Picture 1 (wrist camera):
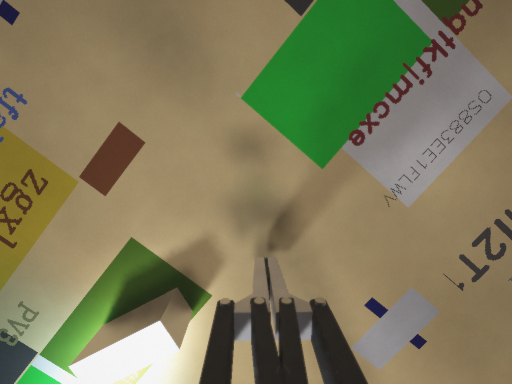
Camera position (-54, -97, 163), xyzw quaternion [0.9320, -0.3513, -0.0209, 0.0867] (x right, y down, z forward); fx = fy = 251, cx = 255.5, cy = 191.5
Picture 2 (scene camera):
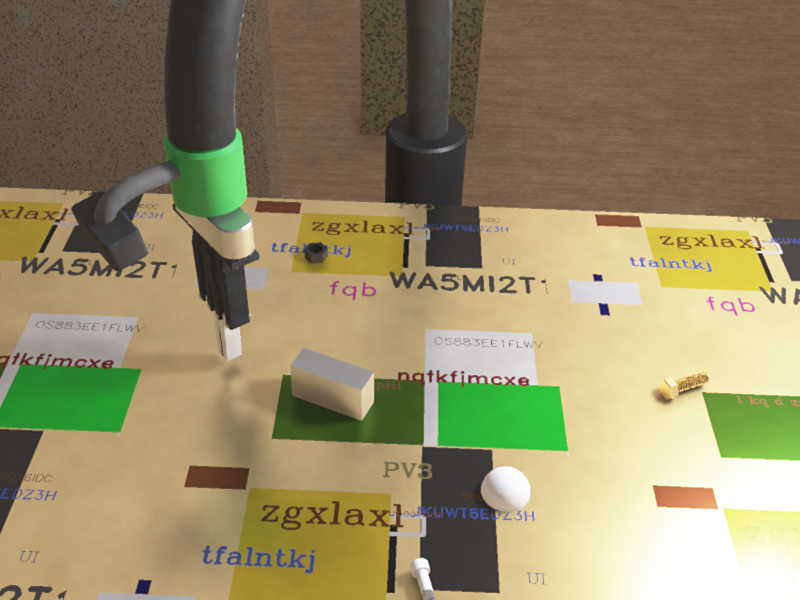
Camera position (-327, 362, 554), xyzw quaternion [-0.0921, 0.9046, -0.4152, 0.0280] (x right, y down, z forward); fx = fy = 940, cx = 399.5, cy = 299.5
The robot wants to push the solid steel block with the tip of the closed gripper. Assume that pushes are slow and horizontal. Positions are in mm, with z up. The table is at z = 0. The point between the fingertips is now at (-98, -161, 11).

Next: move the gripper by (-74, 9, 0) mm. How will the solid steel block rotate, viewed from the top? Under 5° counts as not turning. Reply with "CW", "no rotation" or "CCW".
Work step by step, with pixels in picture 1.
The push goes from (265, 267) to (173, 326).
In picture 1, it goes mostly left.
The center of mass is at (137, 336). Projected to the push's height, it's at (141, 330).
The push's line passes below the center of mass.
Pushing left, below the center of mass, turns it clockwise.
Answer: CW
